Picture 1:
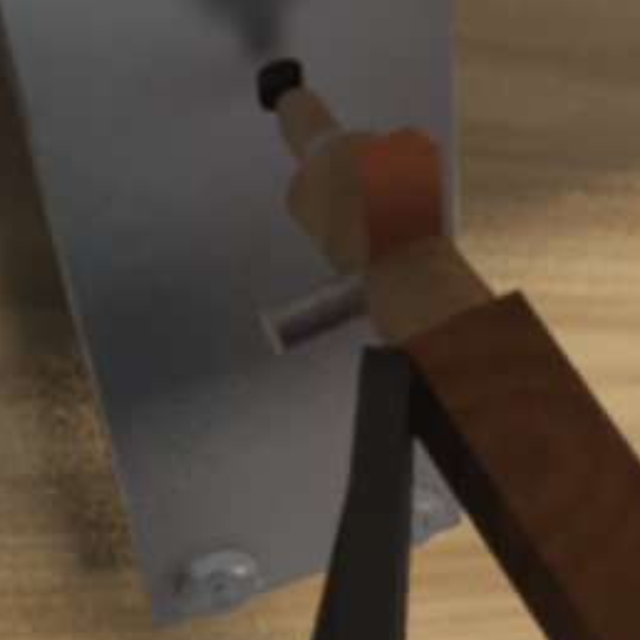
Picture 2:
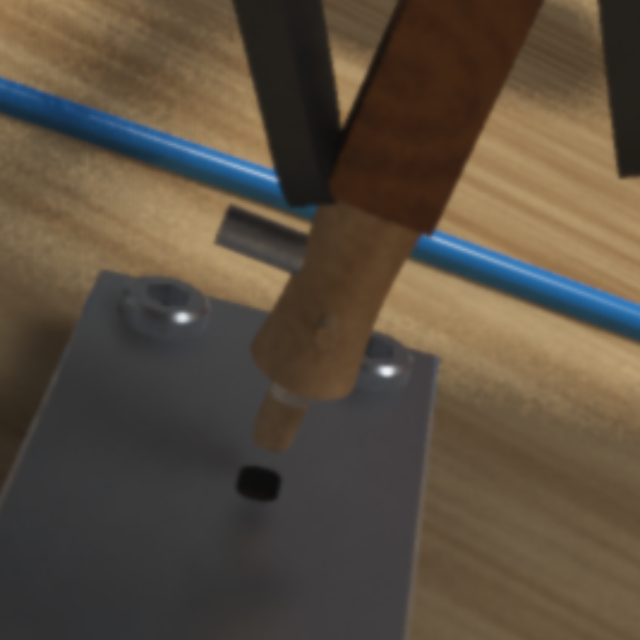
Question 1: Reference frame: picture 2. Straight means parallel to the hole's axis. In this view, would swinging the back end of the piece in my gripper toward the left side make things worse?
No
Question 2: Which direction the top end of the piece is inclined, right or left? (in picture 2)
It is inclined to the right.
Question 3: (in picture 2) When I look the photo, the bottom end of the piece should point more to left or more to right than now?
right
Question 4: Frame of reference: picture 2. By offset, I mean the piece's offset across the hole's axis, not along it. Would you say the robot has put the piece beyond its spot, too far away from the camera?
Yes
